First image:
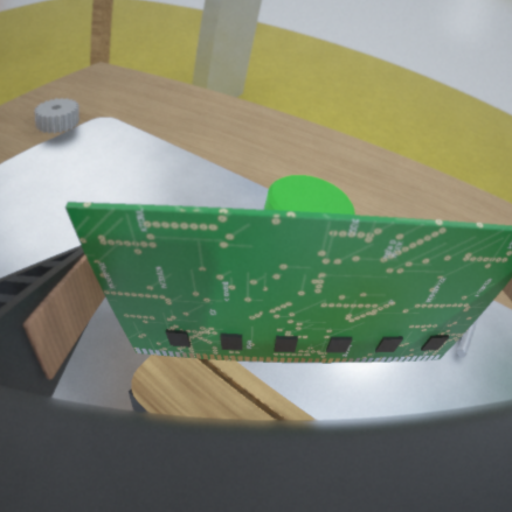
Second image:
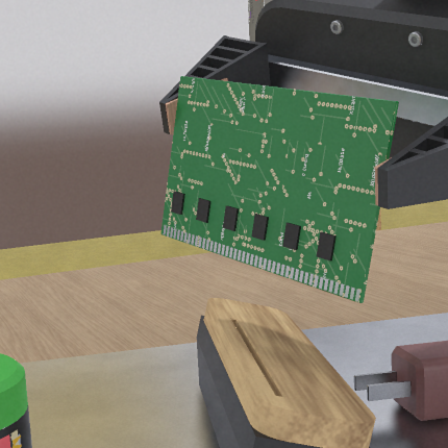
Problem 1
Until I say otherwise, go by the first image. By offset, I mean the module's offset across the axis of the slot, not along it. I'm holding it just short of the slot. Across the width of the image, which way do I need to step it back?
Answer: To the right.

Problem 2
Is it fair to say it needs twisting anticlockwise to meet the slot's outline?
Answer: No

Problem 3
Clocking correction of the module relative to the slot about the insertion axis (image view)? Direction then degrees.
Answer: CW 37 deg

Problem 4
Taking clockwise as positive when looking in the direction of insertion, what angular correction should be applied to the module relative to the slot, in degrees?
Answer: 37°

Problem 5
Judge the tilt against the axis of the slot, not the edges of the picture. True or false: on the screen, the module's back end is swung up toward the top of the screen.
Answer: True

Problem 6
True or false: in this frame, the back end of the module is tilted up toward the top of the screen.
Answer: True

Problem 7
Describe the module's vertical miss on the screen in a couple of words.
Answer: Too far up
